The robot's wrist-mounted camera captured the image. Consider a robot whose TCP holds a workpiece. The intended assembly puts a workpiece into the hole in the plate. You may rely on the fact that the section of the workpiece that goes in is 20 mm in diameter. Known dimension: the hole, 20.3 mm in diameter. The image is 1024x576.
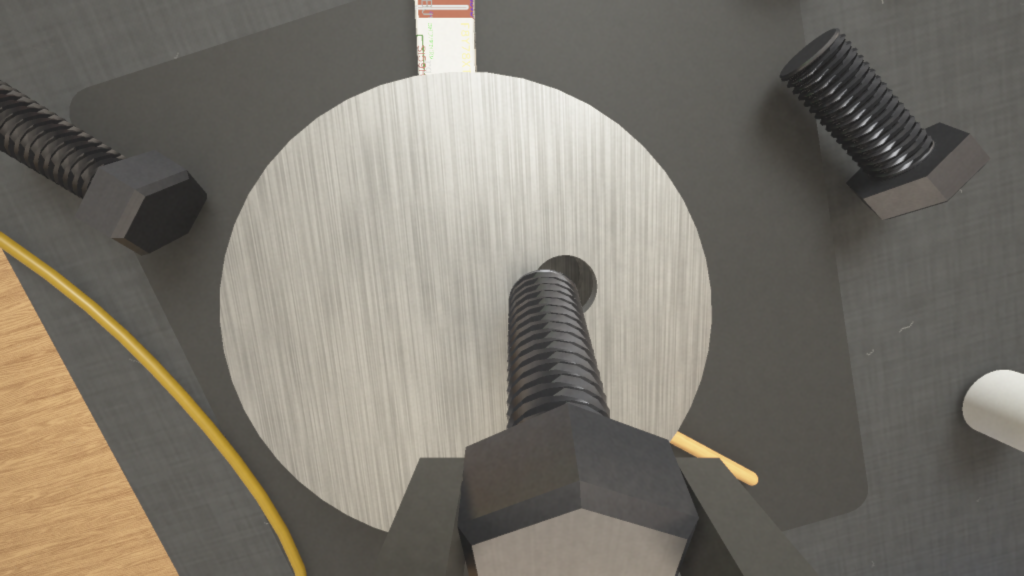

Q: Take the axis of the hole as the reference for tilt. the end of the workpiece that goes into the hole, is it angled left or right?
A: right

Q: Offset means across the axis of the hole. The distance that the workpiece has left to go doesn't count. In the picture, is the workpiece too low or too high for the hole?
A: It's too low in the picture.

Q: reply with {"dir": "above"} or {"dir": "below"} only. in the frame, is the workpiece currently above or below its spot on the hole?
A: {"dir": "below"}

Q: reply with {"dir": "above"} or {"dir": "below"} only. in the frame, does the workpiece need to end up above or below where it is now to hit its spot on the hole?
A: {"dir": "above"}

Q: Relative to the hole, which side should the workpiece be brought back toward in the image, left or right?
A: Right

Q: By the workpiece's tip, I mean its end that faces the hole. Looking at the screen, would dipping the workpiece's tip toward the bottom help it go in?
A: Yes

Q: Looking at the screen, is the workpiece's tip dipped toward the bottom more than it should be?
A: No

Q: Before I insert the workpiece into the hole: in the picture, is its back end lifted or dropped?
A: Dropped
